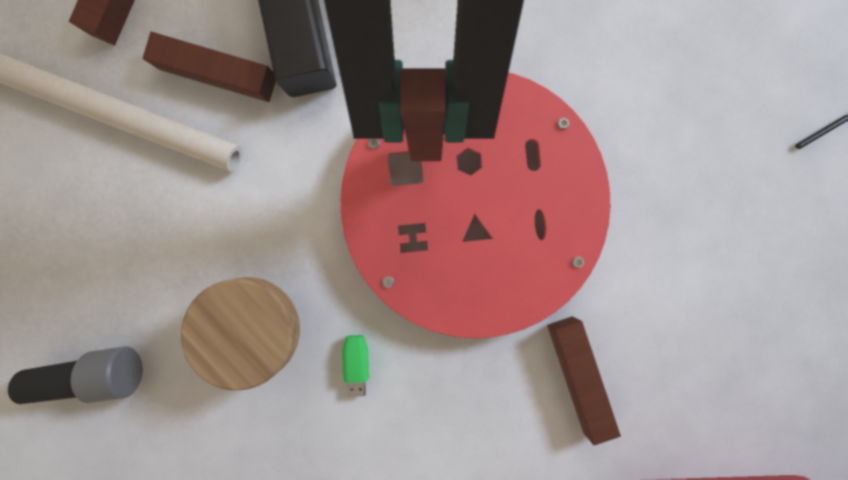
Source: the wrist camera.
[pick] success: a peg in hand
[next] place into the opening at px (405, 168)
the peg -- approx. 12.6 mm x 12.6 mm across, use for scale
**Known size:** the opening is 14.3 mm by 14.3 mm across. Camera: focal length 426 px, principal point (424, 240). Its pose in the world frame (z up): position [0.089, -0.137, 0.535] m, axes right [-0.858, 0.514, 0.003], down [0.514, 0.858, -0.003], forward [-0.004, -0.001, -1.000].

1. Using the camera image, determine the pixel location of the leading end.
(426, 145)
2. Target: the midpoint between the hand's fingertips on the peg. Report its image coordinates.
(424, 120)
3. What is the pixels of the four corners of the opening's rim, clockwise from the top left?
(387, 153), (420, 149), (424, 183), (390, 186)
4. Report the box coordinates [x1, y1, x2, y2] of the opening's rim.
[387, 149, 424, 186]
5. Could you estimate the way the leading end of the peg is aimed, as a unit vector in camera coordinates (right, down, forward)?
[0.02, 0.08, 1.00]
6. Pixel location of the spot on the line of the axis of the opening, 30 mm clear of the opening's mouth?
(402, 153)
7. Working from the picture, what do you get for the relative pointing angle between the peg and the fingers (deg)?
23.0
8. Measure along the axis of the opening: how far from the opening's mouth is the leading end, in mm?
Hard to tell when looking along the axis: about 4 to 24 mm. A look from the side would settle it.
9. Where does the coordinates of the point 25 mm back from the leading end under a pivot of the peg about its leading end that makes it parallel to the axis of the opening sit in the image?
(426, 129)
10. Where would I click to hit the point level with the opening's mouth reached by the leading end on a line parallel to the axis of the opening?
(425, 151)
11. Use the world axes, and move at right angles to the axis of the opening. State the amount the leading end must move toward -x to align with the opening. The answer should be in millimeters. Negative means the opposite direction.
-11
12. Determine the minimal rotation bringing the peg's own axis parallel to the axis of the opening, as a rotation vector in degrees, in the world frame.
[-5, 1, 0]
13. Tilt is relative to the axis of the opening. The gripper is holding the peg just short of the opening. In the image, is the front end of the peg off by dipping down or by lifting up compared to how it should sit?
down
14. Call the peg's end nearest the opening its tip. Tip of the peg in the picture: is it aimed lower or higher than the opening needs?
lower
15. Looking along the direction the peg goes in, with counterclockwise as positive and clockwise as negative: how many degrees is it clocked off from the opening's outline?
-5.9°
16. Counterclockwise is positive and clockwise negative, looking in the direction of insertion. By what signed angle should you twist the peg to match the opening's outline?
+5.9°
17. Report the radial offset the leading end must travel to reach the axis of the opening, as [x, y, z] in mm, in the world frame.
[11.1, 1.7, 0.0]
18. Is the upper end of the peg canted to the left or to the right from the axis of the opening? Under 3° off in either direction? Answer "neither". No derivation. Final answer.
neither
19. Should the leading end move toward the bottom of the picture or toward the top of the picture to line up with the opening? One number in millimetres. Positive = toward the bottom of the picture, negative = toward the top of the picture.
7
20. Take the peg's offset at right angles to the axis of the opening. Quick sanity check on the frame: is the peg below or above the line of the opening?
Above
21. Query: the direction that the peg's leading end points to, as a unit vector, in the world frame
[0.02, 0.08, -1.00]
